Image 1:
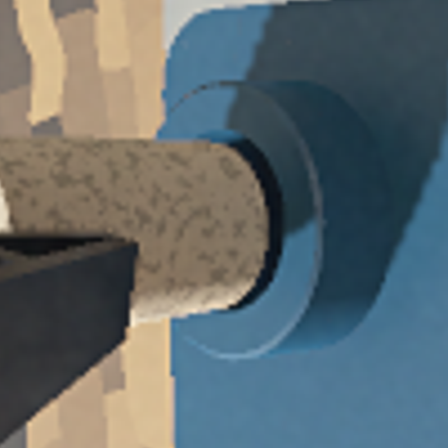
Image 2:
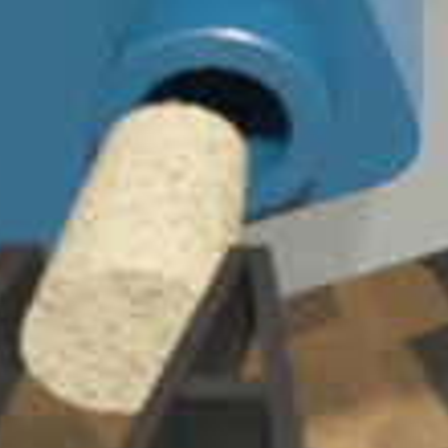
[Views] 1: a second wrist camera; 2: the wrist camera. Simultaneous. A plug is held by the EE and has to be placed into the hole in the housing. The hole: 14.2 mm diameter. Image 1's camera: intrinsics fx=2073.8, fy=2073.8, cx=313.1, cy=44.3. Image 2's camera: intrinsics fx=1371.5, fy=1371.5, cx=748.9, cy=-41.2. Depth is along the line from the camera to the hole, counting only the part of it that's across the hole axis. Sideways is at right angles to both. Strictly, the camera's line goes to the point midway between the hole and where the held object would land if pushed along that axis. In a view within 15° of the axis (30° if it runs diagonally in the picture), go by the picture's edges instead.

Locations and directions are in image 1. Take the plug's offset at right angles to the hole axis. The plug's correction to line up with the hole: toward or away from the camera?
Away
